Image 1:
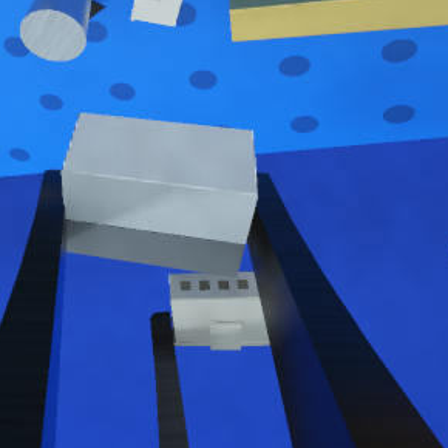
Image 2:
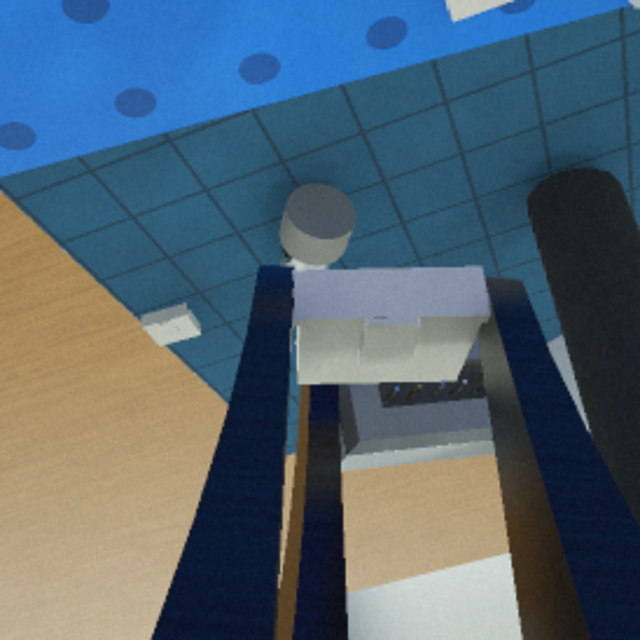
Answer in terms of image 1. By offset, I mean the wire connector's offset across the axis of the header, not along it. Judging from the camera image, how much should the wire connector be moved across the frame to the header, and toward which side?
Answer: 16.6 mm toward the left

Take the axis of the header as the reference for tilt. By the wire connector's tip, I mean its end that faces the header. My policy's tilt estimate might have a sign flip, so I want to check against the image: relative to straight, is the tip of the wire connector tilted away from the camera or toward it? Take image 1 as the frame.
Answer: The tip is tilted toward the camera.

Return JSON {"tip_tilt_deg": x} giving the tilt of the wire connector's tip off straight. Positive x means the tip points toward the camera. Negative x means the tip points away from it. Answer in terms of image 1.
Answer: {"tip_tilt_deg": 6}

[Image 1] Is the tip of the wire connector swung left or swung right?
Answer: It's swung left.

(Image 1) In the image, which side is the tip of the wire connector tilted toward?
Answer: Left
